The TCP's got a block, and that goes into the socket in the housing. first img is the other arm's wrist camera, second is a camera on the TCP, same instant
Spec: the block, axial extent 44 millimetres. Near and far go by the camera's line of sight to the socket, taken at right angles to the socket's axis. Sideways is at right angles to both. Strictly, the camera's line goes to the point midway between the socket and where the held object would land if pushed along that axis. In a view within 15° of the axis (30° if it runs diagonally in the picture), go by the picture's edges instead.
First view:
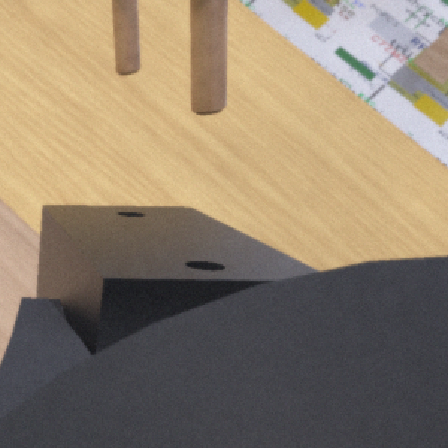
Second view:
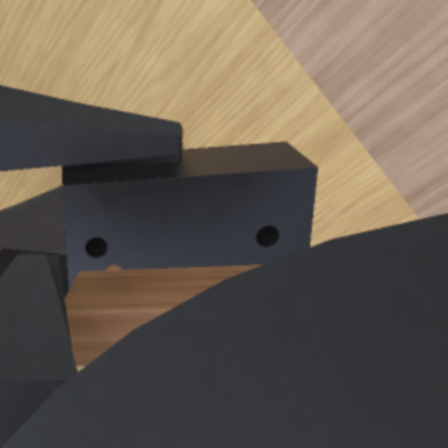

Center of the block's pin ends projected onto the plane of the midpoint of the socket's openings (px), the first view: (144, 232)
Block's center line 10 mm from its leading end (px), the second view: (215, 282)
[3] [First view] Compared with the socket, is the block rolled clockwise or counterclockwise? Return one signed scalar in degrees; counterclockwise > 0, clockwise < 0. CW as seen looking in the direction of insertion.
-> 0.8
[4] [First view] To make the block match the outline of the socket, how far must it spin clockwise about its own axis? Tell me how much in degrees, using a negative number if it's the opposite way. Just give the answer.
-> 0.8
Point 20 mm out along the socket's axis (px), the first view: (179, 104)
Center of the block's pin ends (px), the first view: (162, 89)
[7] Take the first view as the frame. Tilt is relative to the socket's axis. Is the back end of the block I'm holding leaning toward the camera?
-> Yes.
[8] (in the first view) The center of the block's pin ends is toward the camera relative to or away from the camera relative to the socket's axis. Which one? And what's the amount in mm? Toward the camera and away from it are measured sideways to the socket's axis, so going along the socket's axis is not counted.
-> Away, 1.7 mm
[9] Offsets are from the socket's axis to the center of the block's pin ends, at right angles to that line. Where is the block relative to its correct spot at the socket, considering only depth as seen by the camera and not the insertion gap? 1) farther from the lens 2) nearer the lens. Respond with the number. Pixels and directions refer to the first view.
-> 1
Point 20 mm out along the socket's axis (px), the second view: (197, 277)
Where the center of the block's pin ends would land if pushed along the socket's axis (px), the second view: (192, 232)
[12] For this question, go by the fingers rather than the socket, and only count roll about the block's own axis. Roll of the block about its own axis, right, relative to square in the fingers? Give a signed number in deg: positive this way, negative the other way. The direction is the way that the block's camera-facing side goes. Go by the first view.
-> 5.1
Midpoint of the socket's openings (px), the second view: (181, 242)
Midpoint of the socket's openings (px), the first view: (162, 235)
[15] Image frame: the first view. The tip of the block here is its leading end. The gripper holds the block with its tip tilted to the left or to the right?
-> The tip is tilted to the right.
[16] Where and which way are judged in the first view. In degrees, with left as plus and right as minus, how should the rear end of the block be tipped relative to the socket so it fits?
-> -8.8°
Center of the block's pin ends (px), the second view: (211, 270)
